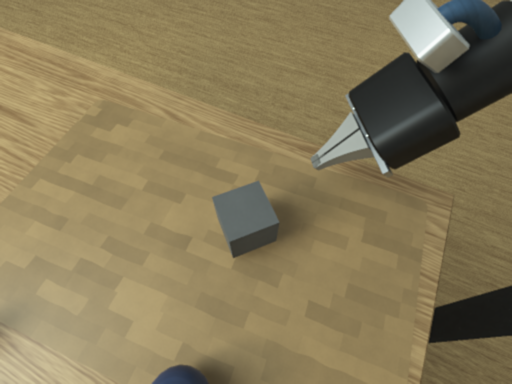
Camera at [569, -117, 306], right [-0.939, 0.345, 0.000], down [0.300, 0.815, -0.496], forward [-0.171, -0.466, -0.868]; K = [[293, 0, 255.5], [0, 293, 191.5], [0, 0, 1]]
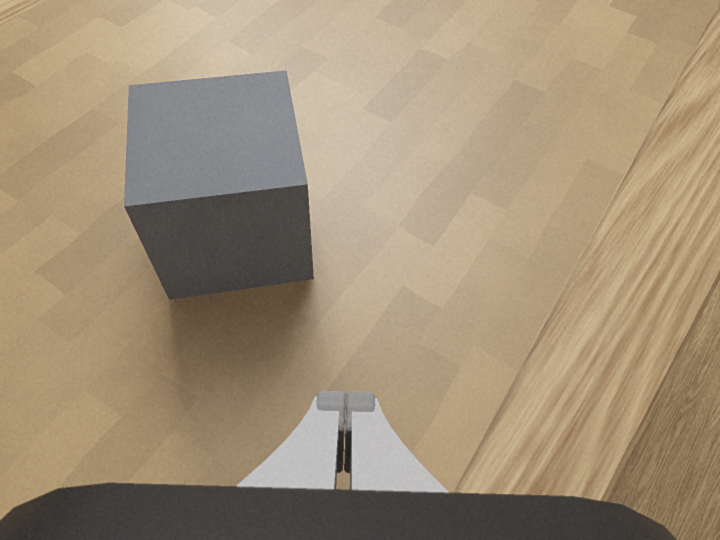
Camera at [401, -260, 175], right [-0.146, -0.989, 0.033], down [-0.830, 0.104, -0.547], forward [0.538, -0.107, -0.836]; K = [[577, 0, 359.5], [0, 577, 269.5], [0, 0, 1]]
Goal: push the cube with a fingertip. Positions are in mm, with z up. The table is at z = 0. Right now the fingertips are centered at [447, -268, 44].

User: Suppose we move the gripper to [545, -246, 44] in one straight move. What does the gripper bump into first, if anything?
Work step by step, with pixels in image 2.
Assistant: Path of the gripper's tip: [345, 411] to [238, 125]
Height above the table: 44 mm to 44 mm
After 62 mm, a finger hits the cube at [251, 197].
Answer: The cube

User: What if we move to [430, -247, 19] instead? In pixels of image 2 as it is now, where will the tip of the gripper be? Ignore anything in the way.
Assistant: [271, 520]

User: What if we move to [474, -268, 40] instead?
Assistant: [331, 318]

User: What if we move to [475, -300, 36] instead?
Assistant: [445, 308]

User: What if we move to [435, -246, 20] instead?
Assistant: [263, 499]

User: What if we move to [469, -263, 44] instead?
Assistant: [313, 329]

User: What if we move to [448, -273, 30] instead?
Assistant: [364, 420]

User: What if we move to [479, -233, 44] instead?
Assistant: [194, 306]
